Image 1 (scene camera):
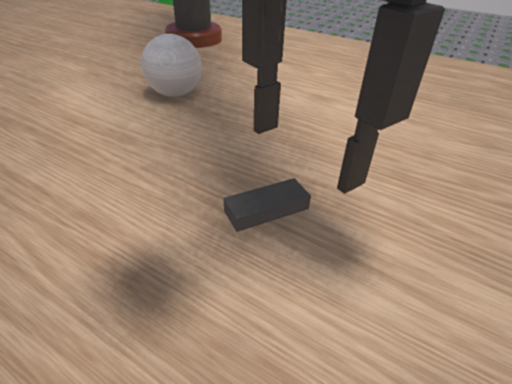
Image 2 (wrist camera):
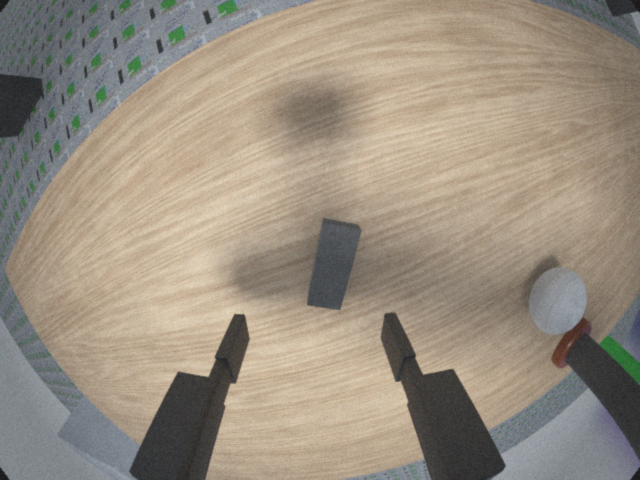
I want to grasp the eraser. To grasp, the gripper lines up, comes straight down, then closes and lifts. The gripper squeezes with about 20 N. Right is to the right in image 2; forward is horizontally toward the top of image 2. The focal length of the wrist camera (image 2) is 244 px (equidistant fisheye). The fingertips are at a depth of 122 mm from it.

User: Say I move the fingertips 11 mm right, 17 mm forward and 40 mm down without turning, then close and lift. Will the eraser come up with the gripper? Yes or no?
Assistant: Yes

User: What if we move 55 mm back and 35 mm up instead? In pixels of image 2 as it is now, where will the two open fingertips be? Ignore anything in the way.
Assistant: (253, 432) and (379, 430)

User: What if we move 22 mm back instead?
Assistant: (253, 356) and (376, 354)

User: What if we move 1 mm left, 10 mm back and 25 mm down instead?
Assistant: (257, 315) and (369, 315)
